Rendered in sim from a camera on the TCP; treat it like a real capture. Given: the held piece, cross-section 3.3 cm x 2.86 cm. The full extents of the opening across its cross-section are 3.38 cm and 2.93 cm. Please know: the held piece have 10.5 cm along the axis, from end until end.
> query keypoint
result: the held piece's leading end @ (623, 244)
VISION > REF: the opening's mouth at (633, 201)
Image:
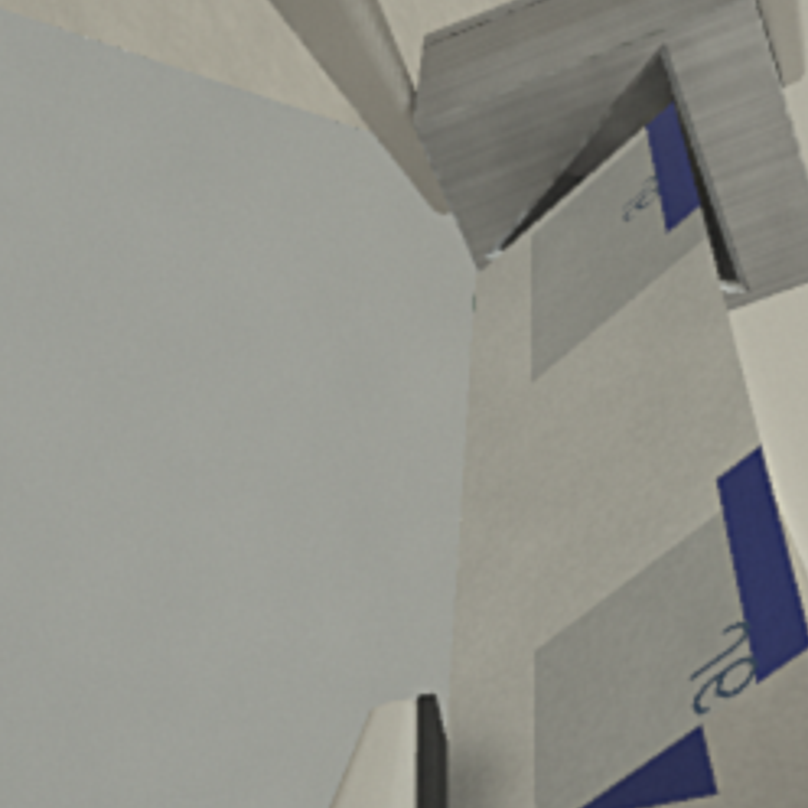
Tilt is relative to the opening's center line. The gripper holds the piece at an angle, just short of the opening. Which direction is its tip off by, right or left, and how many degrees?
Right, 2 degrees

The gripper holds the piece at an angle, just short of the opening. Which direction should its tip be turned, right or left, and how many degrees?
Left, 2 degrees

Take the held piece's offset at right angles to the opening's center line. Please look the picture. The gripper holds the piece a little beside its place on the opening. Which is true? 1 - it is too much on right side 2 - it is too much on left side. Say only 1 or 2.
2

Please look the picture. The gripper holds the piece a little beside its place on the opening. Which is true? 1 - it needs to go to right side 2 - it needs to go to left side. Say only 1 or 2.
1

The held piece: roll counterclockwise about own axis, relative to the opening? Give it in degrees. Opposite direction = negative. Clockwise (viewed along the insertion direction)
-8

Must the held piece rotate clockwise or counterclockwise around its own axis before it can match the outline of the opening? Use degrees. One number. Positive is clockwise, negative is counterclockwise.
-8

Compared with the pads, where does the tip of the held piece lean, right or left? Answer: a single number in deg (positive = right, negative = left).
1

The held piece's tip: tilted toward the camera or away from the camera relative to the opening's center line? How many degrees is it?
Toward, 1 degree
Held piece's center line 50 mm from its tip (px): (651, 447)
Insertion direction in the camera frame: [-0.07, -0.52, 0.85]
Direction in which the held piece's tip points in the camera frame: [-0.04, -0.54, 0.84]
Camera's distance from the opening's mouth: 20.7 cm
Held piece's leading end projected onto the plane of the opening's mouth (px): (615, 205)
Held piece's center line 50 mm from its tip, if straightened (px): (663, 438)
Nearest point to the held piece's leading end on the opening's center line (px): (642, 240)
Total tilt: 2 degrees
